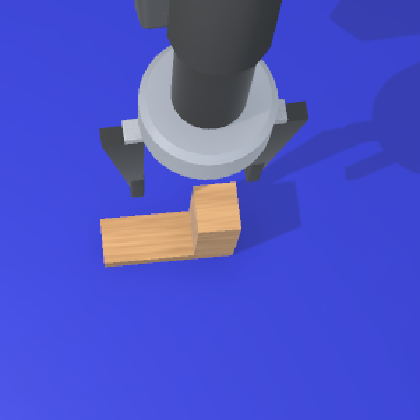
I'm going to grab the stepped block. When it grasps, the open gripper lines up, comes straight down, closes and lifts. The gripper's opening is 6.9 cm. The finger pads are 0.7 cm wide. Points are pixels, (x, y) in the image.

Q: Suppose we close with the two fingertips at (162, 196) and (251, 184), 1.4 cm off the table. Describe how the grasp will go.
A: The fingers miss it, and close on air.
